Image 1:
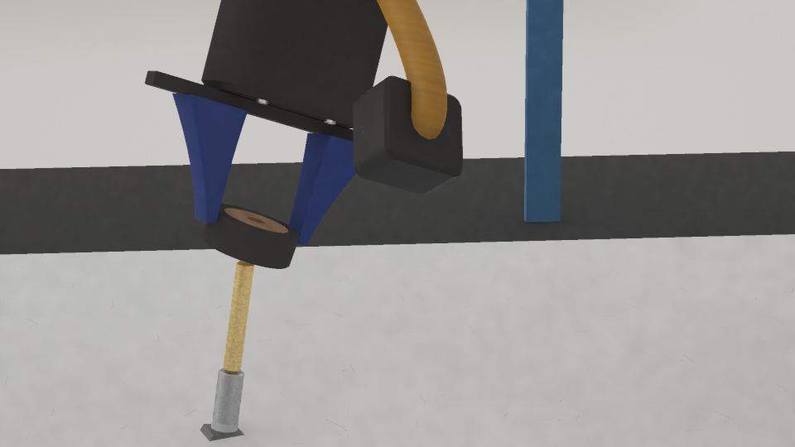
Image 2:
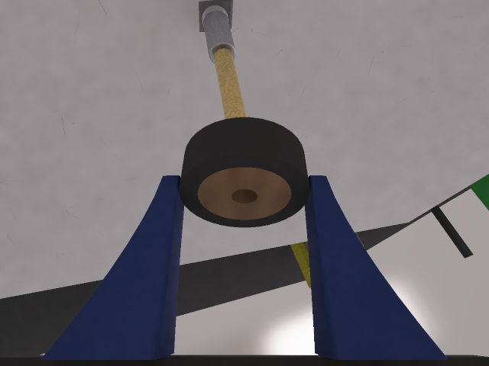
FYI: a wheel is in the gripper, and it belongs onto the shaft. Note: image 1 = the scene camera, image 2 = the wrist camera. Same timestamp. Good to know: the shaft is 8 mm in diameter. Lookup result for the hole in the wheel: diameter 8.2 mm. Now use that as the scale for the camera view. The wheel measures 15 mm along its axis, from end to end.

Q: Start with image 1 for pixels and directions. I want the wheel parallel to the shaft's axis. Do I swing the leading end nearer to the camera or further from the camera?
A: nearer
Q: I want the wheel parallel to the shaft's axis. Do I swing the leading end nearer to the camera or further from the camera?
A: nearer
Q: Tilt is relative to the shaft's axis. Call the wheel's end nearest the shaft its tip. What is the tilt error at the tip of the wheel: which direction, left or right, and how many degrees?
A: Left, 11°
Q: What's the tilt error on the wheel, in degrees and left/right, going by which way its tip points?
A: 11° left
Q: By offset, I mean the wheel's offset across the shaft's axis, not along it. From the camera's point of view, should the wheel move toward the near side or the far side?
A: Toward the near side.
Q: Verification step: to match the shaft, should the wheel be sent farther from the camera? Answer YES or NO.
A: NO
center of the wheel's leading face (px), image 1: (245, 251)
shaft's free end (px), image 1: (245, 261)
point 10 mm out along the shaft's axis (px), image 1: (248, 239)
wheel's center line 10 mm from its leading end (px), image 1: (252, 230)
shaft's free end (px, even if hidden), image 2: (242, 148)
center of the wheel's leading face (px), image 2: (244, 160)
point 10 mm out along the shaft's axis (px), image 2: (247, 172)
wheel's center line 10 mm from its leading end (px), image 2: (244, 183)
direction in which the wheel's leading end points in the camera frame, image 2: [0.00, -0.80, 0.60]
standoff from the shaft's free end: 4.1 mm
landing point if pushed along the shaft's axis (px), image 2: (242, 151)
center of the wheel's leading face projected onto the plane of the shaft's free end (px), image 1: (244, 260)
